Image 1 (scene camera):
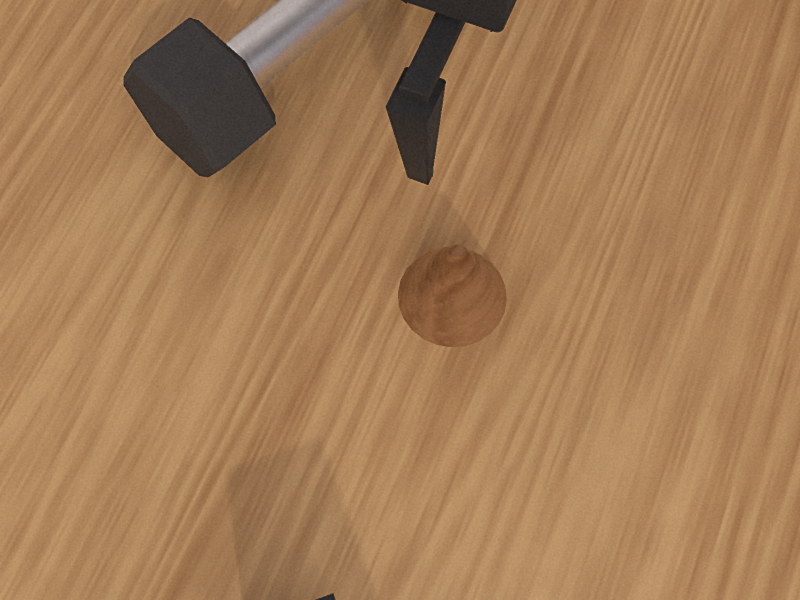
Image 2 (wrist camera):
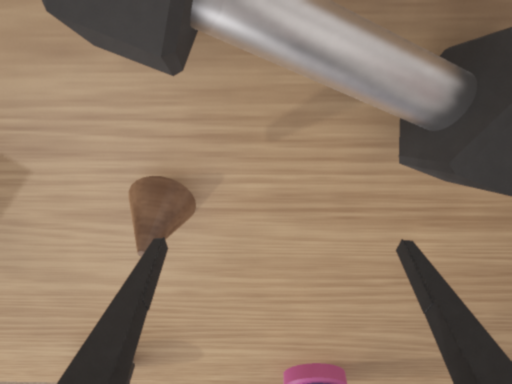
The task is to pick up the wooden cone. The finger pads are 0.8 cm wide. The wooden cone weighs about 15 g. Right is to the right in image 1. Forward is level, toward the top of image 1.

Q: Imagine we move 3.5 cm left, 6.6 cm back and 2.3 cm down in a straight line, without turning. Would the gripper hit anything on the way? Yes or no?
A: No
